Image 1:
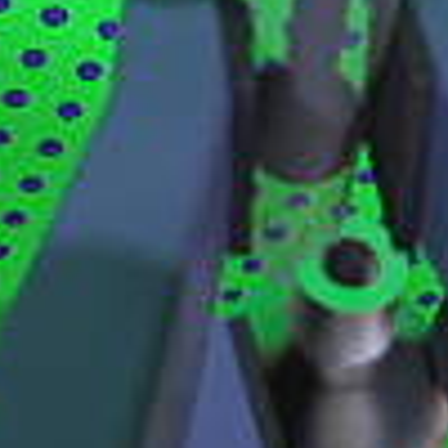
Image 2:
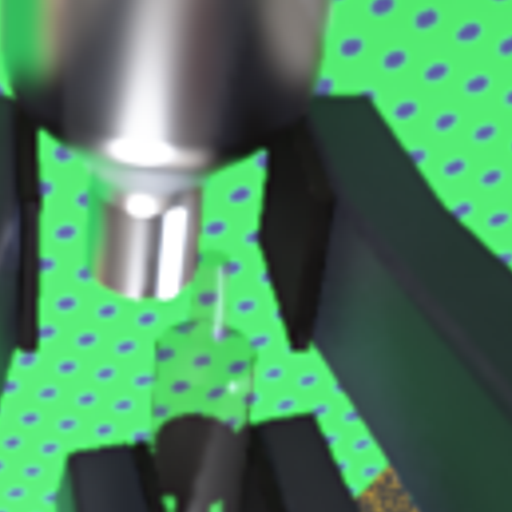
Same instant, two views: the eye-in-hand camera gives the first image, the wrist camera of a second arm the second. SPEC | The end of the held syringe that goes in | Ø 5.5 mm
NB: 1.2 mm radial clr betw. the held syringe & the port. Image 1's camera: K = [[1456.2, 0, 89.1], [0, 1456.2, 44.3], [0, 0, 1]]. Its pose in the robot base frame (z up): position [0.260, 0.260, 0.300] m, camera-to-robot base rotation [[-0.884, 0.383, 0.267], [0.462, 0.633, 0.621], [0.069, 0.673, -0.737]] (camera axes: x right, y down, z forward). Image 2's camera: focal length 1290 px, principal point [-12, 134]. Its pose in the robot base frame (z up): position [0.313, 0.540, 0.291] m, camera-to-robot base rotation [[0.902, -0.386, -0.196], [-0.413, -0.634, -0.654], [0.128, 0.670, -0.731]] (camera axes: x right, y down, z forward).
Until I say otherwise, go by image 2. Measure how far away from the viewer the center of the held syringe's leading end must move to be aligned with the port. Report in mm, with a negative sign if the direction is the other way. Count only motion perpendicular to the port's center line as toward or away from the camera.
-2.5
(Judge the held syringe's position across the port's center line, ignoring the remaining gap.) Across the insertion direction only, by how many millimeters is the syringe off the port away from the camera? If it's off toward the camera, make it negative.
+2.5 mm
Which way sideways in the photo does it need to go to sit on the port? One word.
left
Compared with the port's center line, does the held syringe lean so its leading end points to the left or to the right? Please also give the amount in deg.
2.1° left
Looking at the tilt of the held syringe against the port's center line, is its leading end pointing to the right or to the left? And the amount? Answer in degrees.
2.1° left
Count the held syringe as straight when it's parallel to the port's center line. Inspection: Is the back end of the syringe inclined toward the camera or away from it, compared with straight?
The back end is inclined 4.9° toward the camera.
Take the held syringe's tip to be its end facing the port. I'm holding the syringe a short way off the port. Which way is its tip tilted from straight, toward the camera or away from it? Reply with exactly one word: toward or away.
away
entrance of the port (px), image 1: [350, 263]
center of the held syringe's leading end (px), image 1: [277, 270]
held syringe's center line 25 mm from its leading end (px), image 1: [293, 172]
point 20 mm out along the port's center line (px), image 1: [367, 172]
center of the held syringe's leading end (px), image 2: [213, 258]
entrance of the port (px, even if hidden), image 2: [140, 260]
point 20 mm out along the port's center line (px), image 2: [131, 368]
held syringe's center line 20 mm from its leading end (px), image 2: [203, 375]
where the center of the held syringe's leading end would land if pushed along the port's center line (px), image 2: [213, 256]
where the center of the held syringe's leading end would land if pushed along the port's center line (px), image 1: [277, 272]
